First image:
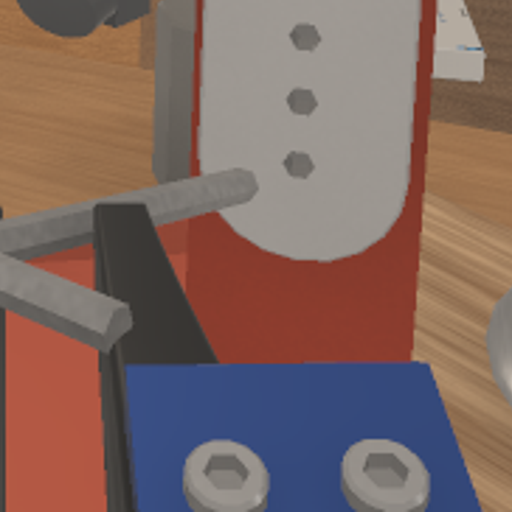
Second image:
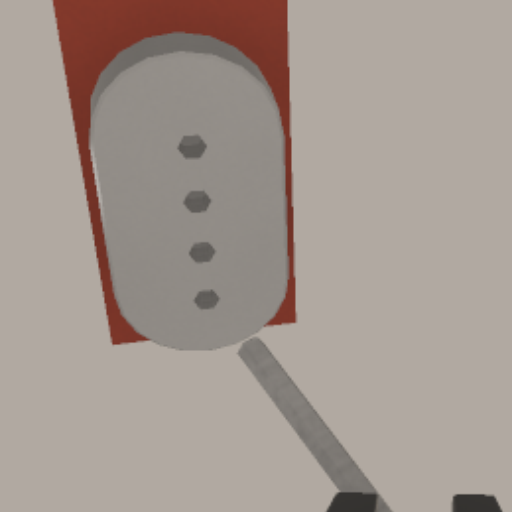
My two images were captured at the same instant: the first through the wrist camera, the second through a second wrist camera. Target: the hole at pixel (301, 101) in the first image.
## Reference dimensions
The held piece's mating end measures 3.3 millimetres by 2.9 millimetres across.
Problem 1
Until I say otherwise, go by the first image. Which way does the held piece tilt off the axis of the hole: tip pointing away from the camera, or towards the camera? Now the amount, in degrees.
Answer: 12° away
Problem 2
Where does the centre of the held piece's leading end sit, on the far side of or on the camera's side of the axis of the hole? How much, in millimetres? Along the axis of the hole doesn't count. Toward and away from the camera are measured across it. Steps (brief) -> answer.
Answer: The first image: tip at (245, 184), hole at (301, 101)
The second image: tip at (249, 346), hole at (197, 201)
Let g be the gap along the axis, d the offset away from the first image's camera, and s the offset to the right in the first image
s ≈ -3.7 mm
In the first image it looks 9.1 mm out along the axis: 0.42 g + 0.91 d + 0.02 s = 9.1
In the second image it looks 17.0 mm out along the axis: 0.48 g - 0.85 d - 0.21 s = 17.0
Solving: g = 28.4 mm, d = -3.0 mm
Answer: 3.0 mm to the camera's side
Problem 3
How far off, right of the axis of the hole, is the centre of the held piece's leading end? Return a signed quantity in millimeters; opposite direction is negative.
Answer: -3.7
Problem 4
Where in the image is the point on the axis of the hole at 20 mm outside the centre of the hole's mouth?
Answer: (284, 183)
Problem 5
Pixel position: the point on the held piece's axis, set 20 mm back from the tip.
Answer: (130, 212)
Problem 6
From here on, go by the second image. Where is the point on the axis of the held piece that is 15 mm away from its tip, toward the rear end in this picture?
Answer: (322, 442)
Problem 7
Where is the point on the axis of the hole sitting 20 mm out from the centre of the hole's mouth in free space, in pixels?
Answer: (212, 283)
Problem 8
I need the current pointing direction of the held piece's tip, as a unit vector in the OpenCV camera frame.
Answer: [-0.61, -0.67, 0.43]
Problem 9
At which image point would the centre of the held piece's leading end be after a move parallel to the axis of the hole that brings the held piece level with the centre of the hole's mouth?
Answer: (222, 222)
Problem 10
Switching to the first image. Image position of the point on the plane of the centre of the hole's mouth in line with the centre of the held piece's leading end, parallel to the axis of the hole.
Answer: (276, 69)
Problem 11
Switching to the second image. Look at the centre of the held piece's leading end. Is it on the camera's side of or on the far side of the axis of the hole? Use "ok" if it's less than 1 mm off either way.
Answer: far side
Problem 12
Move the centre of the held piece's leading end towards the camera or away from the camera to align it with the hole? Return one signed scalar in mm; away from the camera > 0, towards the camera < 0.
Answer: -3.9
